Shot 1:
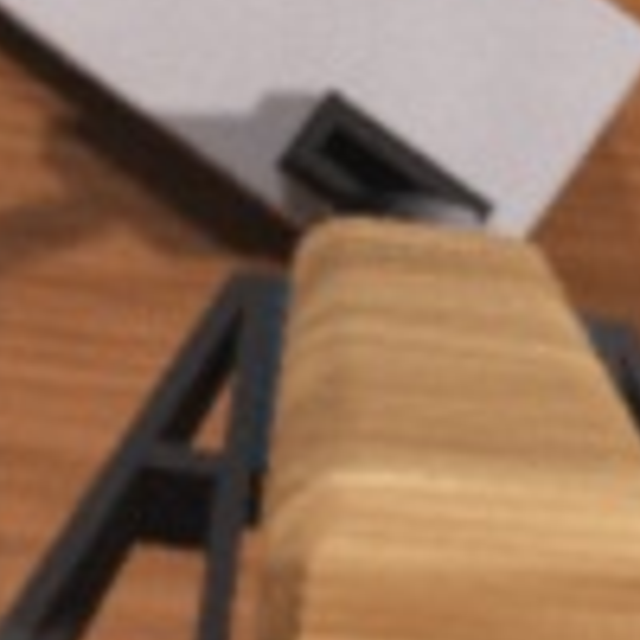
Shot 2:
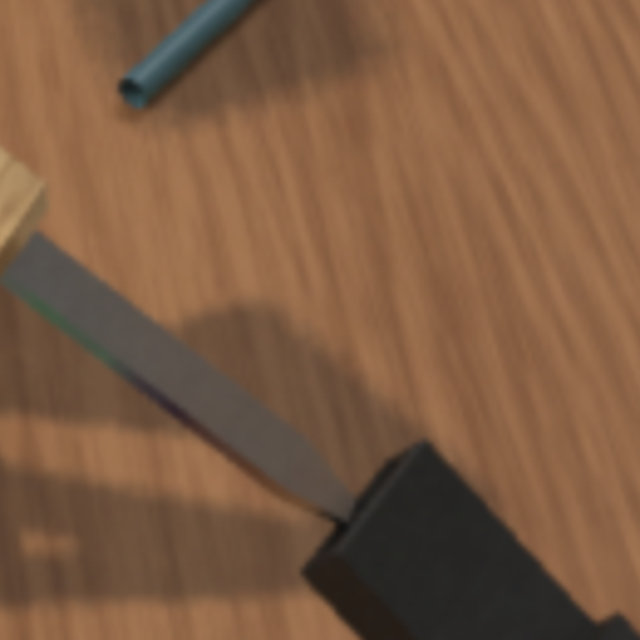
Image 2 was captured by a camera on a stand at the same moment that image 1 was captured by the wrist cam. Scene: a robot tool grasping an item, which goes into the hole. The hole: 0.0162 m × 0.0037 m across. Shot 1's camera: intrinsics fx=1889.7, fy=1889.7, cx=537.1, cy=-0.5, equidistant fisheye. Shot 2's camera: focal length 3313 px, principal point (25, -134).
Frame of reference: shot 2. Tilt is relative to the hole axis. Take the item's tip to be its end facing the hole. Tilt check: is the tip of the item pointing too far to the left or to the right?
right
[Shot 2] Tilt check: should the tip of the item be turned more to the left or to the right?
left
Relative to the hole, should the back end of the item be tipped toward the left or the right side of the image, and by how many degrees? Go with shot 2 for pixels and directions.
Toward the right side, 10 degrees
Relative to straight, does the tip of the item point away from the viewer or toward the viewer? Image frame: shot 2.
toward
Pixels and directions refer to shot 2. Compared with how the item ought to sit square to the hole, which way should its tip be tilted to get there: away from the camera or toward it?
Away from the camera
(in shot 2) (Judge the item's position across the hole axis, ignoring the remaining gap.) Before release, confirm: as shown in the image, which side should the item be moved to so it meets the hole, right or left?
Right
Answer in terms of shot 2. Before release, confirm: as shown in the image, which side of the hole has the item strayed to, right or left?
Left
